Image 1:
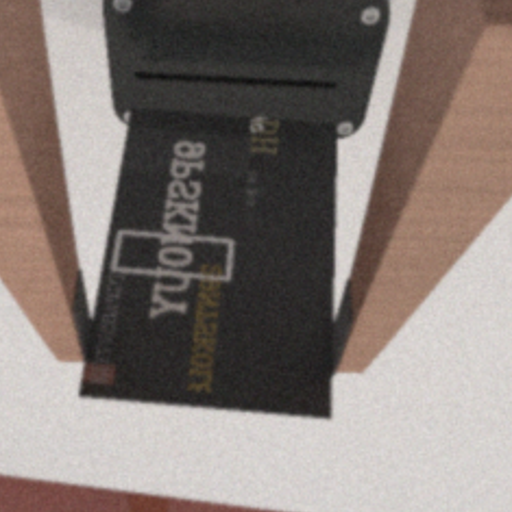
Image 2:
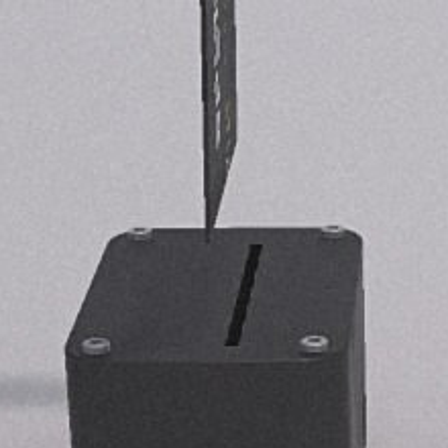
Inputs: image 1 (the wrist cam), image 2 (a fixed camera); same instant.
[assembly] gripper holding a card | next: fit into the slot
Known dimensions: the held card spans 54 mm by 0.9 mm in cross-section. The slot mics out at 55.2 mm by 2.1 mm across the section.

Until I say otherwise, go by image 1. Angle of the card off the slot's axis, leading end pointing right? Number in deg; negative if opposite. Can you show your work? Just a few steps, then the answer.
Leading end at (234, 116)
50 mm back along its center line: (218, 271)
If it were straight, that would be at (226, 268)
The difference has a component of 8.0 px left
At about 4.32 px/mm, that's 8.0 / 4.32 = 1.9 mm
Its tail end leans asin(1.9 / 50) = 2° that way, so its leading end points right
Answer: 2
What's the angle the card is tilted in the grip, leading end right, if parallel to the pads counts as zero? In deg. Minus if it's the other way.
3
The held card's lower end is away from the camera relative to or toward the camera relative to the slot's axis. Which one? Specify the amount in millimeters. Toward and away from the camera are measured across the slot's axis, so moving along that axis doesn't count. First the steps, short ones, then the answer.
Image 1: leading end at (234, 116), slot at (235, 80)
Image 2: leading end at (222, 188), slot at (244, 291)
Let g be the gap along the axis, d the offset away from image 1's camera, and s the offset to the right in image 1
s ≈ 0.2 mm
In image 1 it looks 8.5 mm out along the axis: 0.62 g + 0.79 d = 8.5
In image 2 it looks 17.0 mm out along the axis: 0.95 g - 0.02 d + 0.3 s = 17.0
Solving: g = 17.8 mm, d = -3.2 mm
Answer: Toward, 3.2 mm
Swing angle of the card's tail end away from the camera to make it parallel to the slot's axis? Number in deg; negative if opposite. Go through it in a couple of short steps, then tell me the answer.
If it were straight, the card would be seen about 41° from end-on
It's seen about 42° from end-on
Its tail end leans 42 - 41 = 1° away from the camera, so its leading end points toward the camera
Answer: -1
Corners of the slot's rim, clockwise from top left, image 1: (135, 72), (335, 82), (334, 89), (136, 78)
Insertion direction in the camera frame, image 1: [0.06, -0.89, 0.45]
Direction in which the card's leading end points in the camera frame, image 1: [0.09, -0.90, 0.43]
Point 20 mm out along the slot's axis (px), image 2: (240, 175)
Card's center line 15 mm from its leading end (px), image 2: (220, 100)
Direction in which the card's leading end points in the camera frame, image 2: [0.00, 0.89, 0.45]
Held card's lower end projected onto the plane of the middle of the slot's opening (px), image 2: (226, 291)
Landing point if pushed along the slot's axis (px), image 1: (236, 70)
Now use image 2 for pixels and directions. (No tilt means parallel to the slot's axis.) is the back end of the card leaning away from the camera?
no
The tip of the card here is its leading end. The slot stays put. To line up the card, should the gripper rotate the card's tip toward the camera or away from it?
Rotate the tip 2° toward the camera.
